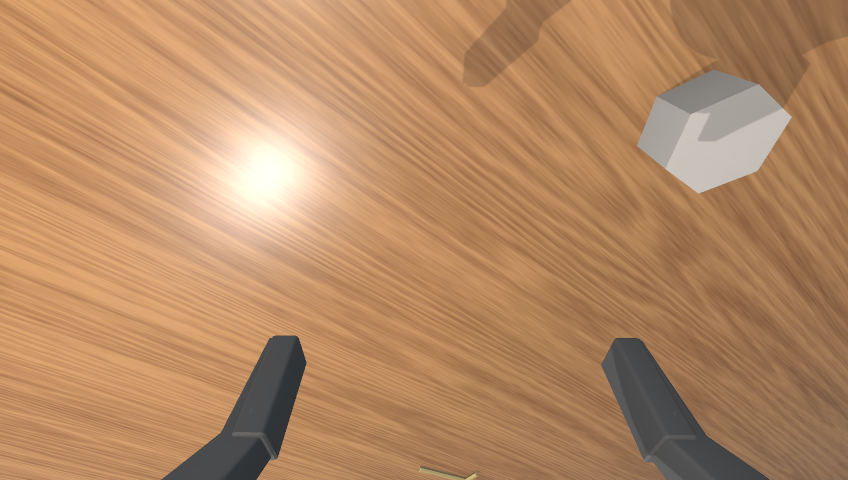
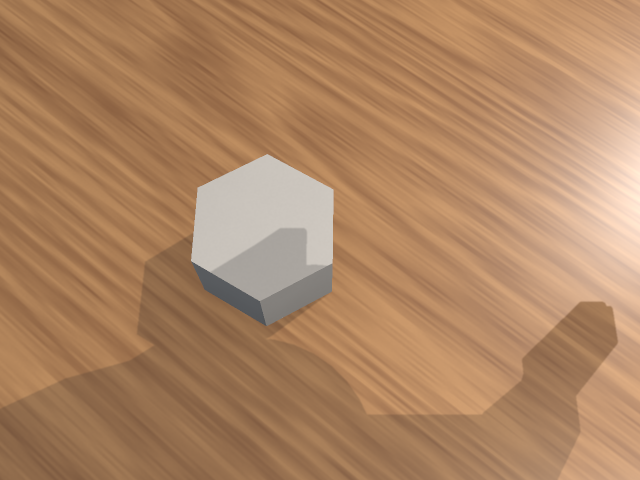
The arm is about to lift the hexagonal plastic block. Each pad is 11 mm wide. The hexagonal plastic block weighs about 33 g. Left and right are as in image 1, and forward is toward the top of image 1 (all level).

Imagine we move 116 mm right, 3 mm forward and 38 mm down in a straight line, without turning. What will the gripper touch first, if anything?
Nothing
